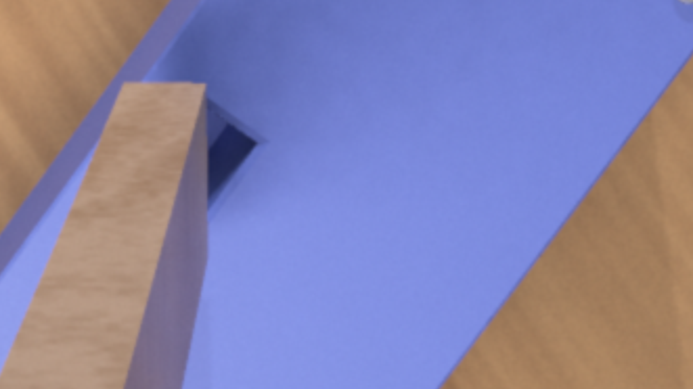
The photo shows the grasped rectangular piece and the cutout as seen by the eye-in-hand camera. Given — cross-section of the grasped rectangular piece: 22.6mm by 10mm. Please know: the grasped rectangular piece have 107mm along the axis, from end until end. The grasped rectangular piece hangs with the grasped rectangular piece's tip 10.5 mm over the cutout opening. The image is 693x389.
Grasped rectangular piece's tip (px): (166, 170)
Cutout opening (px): (171, 191)
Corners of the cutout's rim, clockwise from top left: (190, 95), (259, 143), (152, 287), (85, 239)
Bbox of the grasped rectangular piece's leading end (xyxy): [123, 82, 208, 258]
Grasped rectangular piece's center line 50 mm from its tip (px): (126, 304)
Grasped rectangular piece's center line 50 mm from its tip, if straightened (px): (203, 216)
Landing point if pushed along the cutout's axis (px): (160, 163)
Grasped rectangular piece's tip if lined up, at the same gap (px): (178, 200)

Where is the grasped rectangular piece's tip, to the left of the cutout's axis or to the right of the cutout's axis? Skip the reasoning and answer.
Left

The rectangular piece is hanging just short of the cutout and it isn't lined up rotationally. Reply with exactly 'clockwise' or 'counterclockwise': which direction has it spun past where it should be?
counterclockwise

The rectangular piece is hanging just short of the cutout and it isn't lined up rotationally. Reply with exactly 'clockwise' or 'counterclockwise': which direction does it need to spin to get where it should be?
clockwise

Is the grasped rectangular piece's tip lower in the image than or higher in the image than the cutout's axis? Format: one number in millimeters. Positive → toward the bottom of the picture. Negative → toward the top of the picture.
-3.7

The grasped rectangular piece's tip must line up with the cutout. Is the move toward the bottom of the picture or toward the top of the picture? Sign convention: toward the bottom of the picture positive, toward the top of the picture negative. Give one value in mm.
+3.7

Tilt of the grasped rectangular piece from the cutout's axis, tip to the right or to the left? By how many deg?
Right, 9 deg

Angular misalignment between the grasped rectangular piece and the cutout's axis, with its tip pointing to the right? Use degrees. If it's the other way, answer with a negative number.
+9

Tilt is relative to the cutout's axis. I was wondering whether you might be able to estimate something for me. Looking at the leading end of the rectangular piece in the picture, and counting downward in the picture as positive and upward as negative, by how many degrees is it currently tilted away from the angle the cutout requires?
-11°
